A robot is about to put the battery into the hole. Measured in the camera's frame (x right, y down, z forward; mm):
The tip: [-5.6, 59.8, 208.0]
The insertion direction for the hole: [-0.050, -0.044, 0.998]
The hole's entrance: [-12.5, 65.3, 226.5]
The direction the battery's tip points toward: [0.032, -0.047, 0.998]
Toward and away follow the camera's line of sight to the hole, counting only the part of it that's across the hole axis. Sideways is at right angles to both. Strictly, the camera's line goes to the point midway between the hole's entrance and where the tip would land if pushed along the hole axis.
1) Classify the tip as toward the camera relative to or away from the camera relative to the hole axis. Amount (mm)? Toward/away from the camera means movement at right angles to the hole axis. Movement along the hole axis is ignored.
toward, 6 mm
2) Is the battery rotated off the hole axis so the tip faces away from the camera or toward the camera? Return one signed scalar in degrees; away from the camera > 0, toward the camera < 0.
0.0
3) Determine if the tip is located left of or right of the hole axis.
right
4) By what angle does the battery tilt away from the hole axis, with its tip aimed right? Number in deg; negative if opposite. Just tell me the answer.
4.7
